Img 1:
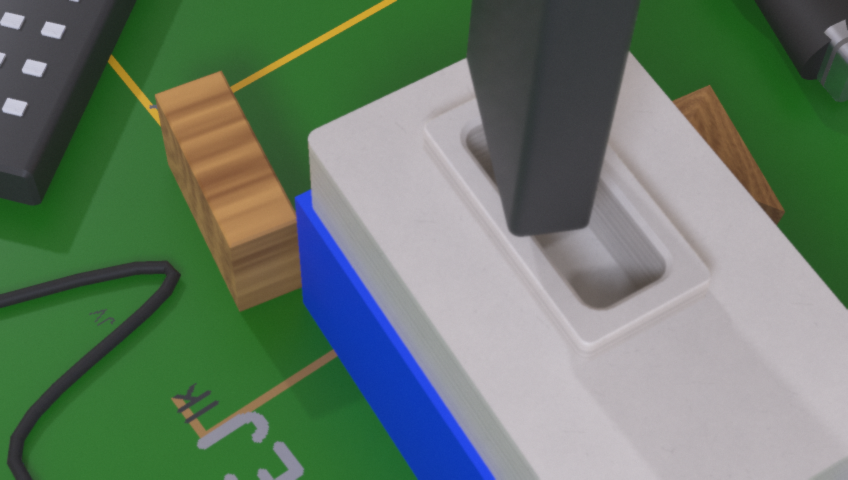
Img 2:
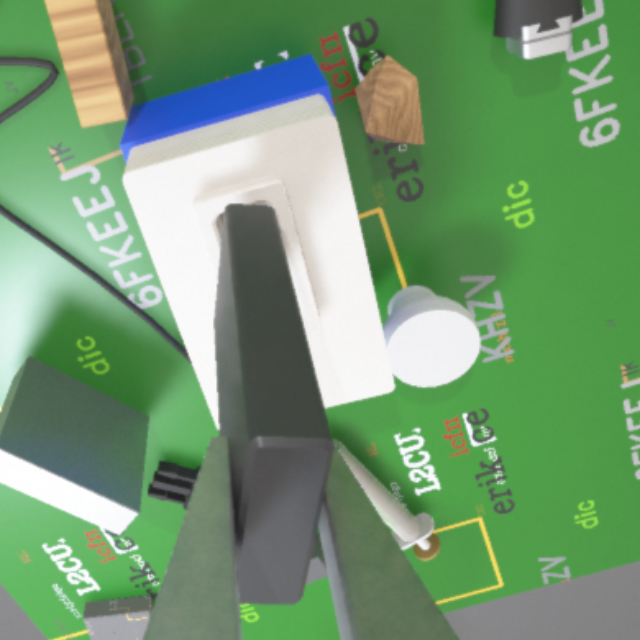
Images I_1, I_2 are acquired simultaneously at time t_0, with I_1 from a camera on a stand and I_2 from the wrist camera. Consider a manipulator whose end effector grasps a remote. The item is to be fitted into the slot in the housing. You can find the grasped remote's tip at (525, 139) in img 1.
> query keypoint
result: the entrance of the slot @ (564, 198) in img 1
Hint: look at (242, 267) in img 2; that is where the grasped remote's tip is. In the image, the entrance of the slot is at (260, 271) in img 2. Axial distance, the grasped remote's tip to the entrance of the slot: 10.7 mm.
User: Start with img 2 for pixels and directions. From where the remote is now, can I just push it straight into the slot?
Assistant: No. Twist the remote 21° anticlockwise, as seen from its tail end. Shift the remote 5.2 mm to the right and 8.1 mm away from the viewer. Then guide it straight in.

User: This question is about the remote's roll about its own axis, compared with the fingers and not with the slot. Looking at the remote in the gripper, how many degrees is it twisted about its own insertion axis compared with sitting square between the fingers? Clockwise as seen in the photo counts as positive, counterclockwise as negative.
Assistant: 7°

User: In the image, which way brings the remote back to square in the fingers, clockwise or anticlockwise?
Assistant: anticlockwise
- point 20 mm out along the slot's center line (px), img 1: (575, 135)
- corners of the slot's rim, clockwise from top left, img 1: (458, 131), (537, 93), (675, 267), (593, 311)
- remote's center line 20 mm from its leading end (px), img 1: (536, 71)
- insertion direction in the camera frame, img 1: [-0.02, 0.53, 0.85]
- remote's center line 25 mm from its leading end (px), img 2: (248, 312)
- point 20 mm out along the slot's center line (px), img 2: (264, 304)
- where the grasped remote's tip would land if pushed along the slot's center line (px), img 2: (241, 250)
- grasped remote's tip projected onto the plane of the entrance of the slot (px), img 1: (521, 172)

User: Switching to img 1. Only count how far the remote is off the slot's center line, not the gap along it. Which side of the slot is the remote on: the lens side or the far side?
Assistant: the far side

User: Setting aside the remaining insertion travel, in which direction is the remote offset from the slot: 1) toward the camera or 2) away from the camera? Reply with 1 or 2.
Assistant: 2

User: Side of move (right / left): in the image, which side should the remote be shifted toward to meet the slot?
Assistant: Right

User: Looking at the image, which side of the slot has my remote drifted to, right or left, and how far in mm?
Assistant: Left, 8.6 mm
